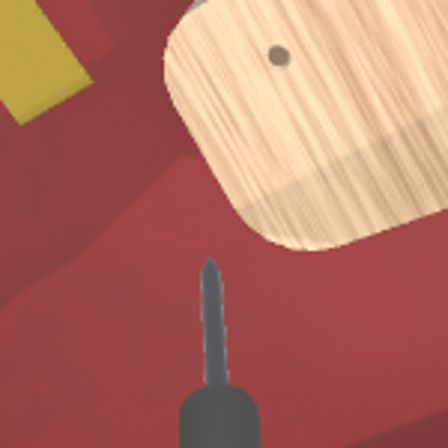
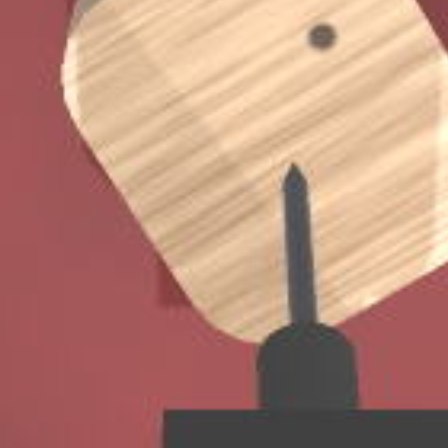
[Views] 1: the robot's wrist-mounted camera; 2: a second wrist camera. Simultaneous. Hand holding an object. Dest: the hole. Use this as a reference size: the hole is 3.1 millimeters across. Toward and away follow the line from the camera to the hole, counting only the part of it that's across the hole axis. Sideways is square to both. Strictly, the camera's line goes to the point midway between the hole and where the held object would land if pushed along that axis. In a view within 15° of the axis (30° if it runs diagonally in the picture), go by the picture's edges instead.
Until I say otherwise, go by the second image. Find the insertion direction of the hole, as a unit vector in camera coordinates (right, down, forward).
[-0.01, -0.31, 0.95]
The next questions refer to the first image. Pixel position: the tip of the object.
(209, 257)
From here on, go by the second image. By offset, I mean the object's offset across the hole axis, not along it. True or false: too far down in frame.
True
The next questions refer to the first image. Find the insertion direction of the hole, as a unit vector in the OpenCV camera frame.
[0.30, -0.52, 0.80]
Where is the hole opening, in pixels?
(277, 57)
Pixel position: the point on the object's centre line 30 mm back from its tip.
(218, 412)
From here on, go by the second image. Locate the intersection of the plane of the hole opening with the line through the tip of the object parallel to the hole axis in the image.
(269, 57)
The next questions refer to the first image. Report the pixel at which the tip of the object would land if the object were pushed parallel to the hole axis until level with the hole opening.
(290, 100)
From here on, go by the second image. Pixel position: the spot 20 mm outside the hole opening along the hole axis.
(337, 78)
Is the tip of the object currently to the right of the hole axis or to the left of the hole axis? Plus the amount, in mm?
left, 6 mm
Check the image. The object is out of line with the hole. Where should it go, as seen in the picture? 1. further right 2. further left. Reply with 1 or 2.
1
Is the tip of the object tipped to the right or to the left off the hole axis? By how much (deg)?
right, 1°
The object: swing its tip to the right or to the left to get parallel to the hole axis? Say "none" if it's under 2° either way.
none
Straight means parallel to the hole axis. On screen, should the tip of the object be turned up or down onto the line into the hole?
down
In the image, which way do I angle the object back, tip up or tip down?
Tip down
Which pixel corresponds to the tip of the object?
(293, 163)
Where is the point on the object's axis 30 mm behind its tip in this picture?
(305, 356)
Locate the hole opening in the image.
(322, 37)
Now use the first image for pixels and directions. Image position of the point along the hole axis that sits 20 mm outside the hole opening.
(242, 119)
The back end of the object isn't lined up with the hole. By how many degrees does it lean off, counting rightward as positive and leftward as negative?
+16°
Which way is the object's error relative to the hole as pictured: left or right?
Right
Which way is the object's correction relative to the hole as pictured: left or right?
Left
